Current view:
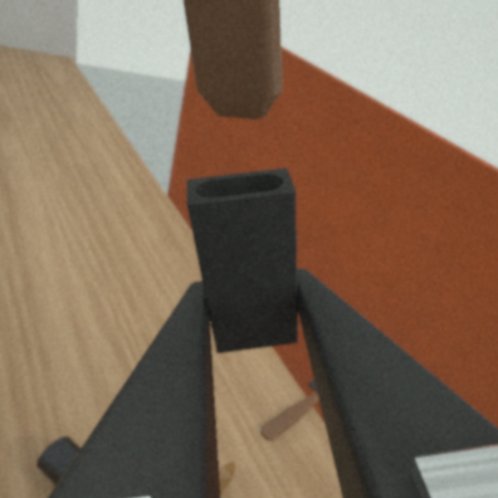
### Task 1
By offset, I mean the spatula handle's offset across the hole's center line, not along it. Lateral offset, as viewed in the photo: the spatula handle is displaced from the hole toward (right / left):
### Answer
Right

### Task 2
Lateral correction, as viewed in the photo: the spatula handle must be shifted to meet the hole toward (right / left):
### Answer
Left

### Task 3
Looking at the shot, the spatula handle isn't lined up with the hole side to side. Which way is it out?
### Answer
Right

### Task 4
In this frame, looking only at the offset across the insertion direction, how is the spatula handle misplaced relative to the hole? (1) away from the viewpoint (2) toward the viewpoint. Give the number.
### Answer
1

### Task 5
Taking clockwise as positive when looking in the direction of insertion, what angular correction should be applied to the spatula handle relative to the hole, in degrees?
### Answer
-30°

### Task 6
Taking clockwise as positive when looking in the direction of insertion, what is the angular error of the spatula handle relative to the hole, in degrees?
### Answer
30°
